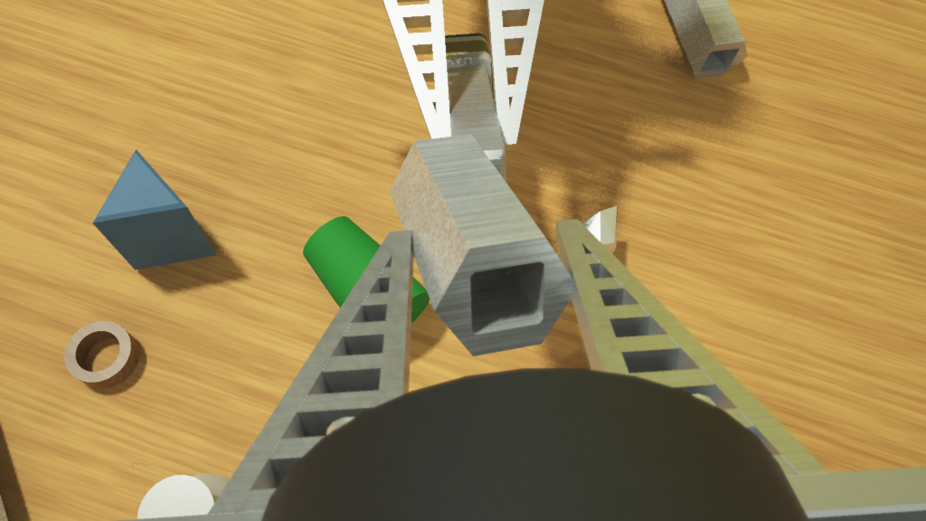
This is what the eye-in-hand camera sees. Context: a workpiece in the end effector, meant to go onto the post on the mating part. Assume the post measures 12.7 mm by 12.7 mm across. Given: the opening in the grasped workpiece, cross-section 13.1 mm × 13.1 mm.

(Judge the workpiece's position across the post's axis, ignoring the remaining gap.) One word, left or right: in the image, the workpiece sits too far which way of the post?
left
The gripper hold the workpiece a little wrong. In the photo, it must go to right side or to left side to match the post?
Right side
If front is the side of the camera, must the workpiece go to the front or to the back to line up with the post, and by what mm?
To the back, 2.2 mm.
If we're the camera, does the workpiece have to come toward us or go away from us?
away from us
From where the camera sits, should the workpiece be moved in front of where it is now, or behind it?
behind
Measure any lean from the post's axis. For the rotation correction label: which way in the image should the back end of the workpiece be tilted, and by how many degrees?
Left, 12°
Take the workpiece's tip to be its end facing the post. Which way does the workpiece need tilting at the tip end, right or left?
Right
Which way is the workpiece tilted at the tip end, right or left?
Left
